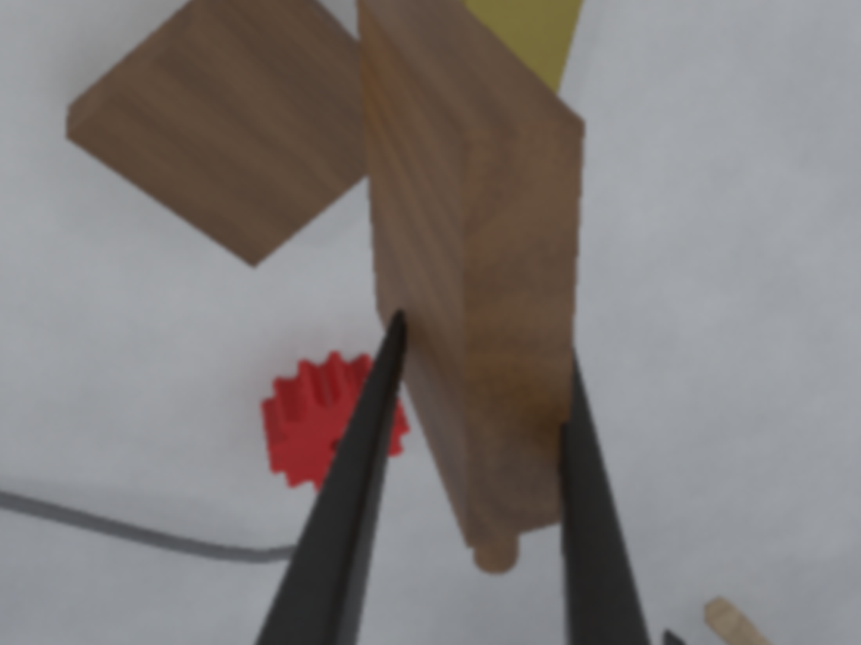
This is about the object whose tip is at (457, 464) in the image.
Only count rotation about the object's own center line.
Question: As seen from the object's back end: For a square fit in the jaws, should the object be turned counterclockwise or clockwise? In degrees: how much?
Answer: Clockwise, 20°
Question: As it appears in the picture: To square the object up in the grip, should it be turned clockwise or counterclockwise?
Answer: Clockwise
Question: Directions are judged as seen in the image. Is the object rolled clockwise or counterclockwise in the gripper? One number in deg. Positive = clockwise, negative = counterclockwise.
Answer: -20
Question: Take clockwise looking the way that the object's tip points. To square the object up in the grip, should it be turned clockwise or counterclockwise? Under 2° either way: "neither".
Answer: Clockwise
